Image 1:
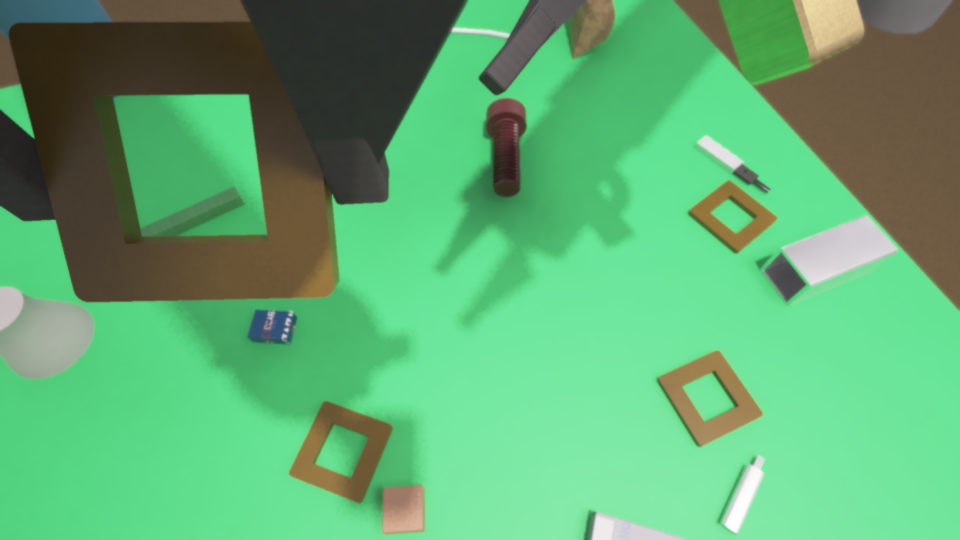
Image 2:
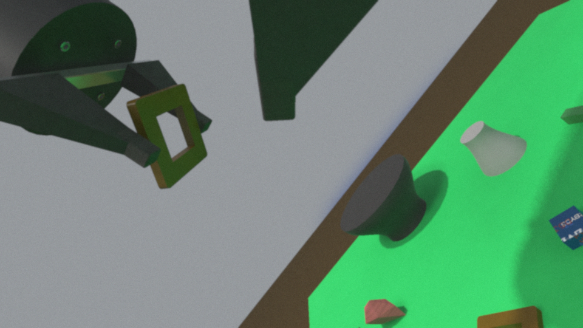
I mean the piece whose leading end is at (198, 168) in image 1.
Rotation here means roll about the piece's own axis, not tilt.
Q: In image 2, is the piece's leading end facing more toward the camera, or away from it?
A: Toward

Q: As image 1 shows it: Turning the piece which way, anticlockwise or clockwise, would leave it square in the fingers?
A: Anticlockwise

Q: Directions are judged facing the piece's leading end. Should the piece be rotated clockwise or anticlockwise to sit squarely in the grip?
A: Clockwise
